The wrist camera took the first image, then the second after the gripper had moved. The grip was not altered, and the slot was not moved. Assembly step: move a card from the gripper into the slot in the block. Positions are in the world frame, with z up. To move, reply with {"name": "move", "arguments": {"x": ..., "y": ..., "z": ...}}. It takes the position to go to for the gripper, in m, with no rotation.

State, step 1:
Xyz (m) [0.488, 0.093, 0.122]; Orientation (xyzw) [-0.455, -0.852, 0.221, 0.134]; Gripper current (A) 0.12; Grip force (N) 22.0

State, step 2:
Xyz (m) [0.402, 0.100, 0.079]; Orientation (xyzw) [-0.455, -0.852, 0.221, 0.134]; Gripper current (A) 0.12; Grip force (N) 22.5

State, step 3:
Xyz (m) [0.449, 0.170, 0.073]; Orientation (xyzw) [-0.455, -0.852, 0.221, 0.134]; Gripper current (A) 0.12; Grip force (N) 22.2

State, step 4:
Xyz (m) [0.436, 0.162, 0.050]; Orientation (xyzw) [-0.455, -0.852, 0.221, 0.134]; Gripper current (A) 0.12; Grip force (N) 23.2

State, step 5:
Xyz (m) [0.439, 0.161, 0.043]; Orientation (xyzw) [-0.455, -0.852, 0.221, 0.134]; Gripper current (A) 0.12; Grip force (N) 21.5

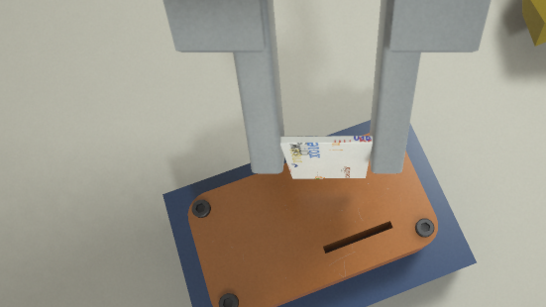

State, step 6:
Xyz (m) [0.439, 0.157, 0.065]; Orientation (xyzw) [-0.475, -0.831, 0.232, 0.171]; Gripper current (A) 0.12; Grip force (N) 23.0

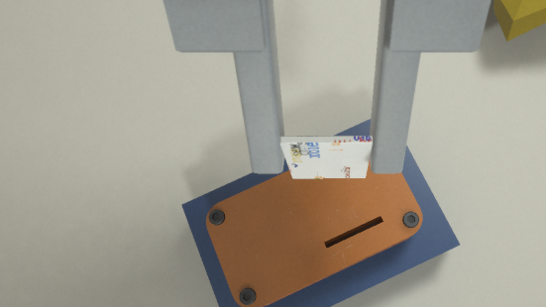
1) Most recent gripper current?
0.12 A

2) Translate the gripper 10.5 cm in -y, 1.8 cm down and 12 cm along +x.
{"name": "move", "arguments": {"x": 0.559, "y": 0.052, "z": 0.047}}

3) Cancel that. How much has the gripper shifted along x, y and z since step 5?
[0.000, -0.004, 0.022]
